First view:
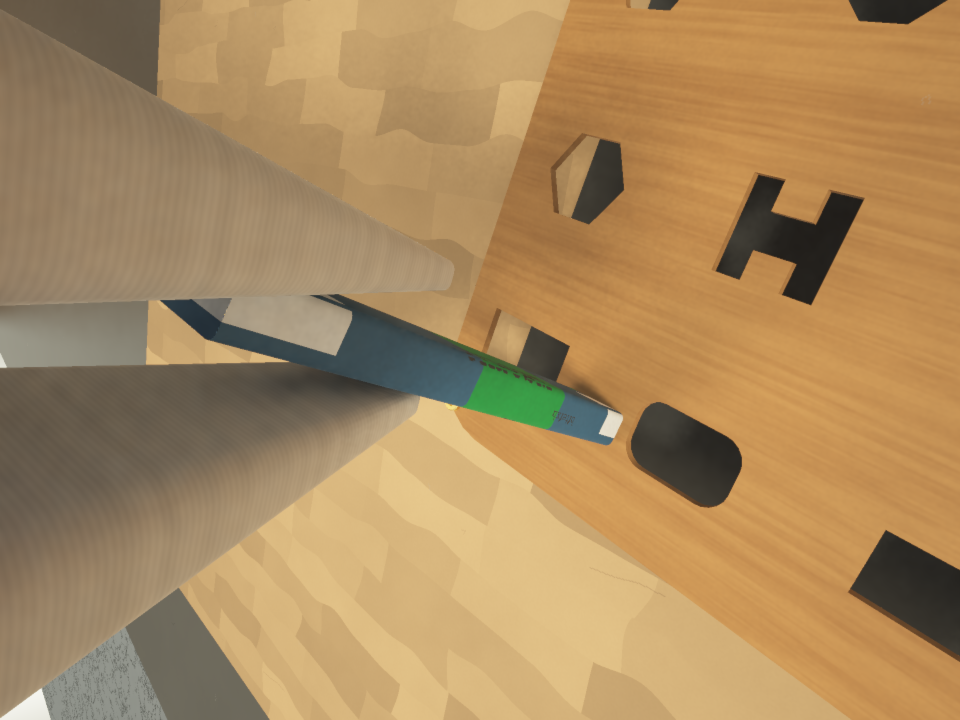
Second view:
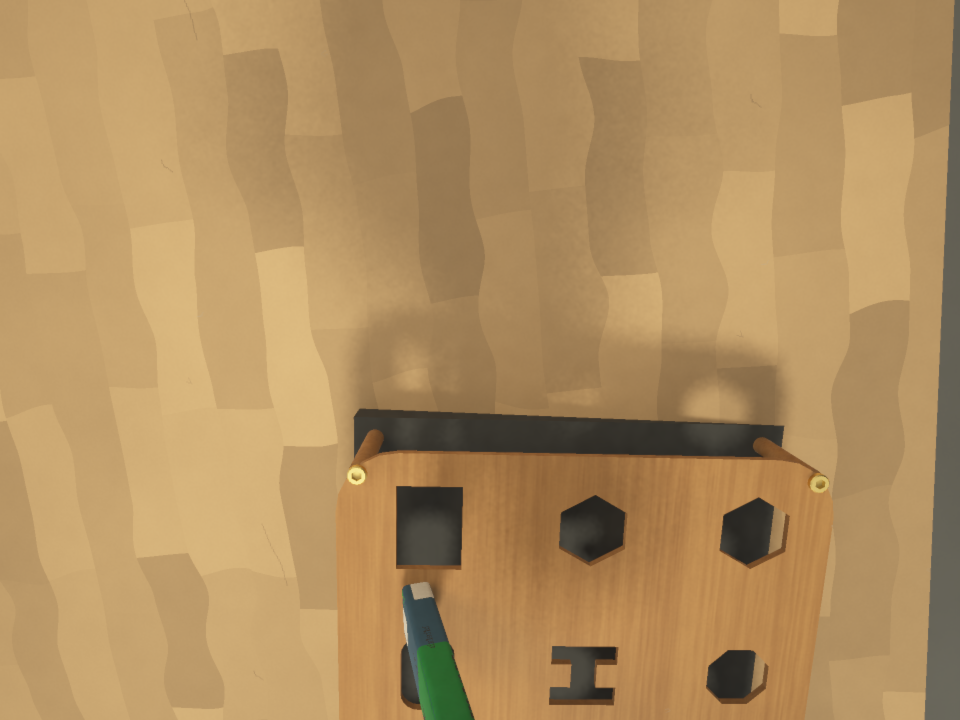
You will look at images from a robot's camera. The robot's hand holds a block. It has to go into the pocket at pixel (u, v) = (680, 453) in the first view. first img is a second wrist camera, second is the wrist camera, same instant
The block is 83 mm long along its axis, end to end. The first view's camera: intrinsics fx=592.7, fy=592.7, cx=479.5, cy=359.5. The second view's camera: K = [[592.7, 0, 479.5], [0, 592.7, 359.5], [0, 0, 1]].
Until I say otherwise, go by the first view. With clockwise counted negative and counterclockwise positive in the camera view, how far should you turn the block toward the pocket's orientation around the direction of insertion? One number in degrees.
-3.2°
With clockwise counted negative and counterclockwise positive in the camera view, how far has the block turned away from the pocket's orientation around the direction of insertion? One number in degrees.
+3.2°
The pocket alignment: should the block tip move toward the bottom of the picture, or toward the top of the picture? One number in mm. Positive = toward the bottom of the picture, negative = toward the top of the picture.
10.2
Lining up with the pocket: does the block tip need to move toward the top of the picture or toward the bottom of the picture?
Down
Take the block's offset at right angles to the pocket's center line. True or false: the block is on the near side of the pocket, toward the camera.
False
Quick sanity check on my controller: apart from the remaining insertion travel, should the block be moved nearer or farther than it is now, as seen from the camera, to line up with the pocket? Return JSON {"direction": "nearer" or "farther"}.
{"direction": "nearer"}
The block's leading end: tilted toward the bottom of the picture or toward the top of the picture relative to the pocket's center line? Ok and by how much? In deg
Down, 11.0°
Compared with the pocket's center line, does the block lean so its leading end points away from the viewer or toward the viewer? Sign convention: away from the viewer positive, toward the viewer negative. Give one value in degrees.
8.1
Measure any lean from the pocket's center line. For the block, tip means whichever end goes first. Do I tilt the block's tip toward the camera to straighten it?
Yes.
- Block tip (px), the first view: (587, 415)
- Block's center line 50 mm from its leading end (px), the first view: (427, 361)
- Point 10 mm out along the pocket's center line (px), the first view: (655, 459)
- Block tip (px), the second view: (417, 609)
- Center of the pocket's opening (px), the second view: (427, 674)
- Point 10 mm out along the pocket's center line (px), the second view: (424, 703)
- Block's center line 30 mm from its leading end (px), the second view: (440, 692)
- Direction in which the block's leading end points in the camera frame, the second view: [-0.26, -0.17, 0.95]
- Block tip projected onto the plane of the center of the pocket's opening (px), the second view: (417, 606)
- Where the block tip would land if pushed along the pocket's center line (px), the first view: (590, 415)
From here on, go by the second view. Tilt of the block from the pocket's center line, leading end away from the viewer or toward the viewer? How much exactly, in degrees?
Away, 2.0°
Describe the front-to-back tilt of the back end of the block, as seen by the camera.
Leaning toward the camera
